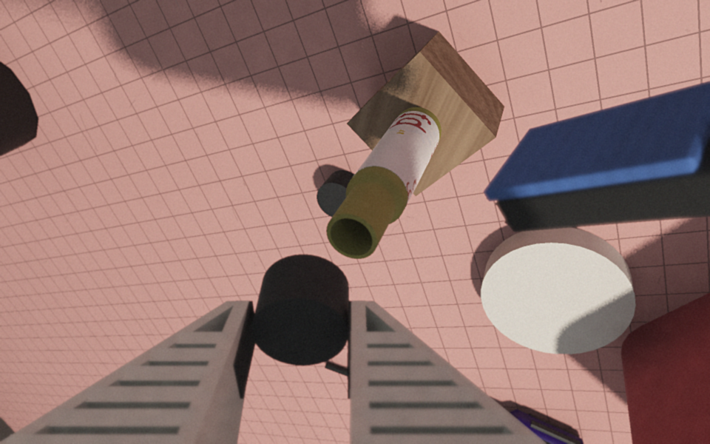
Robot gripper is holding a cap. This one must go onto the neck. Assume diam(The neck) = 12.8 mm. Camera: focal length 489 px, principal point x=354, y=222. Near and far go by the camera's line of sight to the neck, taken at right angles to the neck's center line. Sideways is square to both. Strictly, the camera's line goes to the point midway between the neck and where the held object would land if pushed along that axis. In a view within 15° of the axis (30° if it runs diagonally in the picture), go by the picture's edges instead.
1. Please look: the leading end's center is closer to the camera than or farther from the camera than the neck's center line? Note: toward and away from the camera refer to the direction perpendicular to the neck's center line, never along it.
farther
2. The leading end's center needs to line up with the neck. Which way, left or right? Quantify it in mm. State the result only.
2 mm right
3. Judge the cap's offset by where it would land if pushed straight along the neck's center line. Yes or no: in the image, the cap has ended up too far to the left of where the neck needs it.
Yes
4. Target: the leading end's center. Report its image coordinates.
x=305, y=287
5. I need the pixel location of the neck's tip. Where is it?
x=351, y=237
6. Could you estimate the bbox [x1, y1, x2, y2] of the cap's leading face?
[262, 253, 348, 318]
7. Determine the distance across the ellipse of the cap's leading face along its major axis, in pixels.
87
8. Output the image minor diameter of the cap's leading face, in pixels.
65
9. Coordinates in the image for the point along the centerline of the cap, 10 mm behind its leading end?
x=301, y=322
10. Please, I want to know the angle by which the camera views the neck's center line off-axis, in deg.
40
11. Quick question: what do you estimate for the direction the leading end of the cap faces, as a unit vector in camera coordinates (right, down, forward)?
[0.00, -0.56, 0.83]
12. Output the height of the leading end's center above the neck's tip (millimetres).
18
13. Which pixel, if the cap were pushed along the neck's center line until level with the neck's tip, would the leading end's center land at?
x=336, y=240
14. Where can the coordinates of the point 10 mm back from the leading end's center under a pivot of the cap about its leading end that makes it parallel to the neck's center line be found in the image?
x=284, y=319
